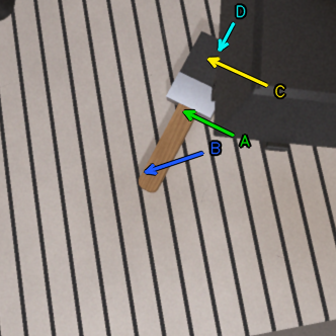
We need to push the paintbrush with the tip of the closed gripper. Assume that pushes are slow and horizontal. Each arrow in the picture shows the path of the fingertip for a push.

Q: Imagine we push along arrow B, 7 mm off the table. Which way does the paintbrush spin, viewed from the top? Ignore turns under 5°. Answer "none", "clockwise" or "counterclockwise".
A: clockwise
